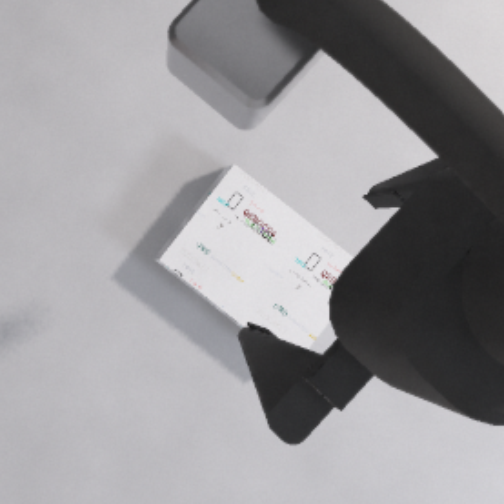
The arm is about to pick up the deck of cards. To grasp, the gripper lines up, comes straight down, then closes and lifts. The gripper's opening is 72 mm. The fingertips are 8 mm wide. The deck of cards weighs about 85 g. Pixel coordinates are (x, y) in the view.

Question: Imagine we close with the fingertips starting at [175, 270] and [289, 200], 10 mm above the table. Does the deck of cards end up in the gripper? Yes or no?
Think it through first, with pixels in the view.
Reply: Way in: a finger hits the deck of cards at [173, 266].
Answer: No
